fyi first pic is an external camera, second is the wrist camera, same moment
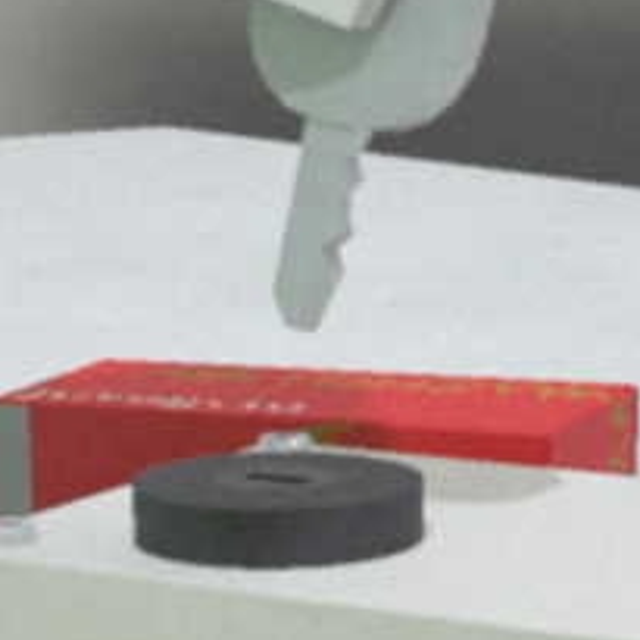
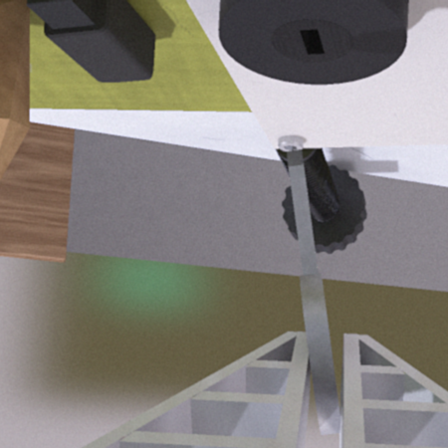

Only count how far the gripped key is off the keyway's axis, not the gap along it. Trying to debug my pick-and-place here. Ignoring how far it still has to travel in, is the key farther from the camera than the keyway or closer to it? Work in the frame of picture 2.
Farther

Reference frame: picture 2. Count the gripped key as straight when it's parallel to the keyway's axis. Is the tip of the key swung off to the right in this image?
No.

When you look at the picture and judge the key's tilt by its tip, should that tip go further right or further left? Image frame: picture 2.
The tip should go further right.

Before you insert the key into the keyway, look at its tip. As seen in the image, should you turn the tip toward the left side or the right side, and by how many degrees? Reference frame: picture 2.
The right side, 10 degrees

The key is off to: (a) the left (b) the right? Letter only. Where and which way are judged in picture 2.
a

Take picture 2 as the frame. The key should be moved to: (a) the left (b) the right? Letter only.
b

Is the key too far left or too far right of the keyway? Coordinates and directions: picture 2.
left

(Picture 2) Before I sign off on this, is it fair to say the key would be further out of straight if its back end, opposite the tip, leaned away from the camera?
Yes

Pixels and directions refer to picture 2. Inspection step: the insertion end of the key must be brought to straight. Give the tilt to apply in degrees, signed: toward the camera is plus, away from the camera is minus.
-7°
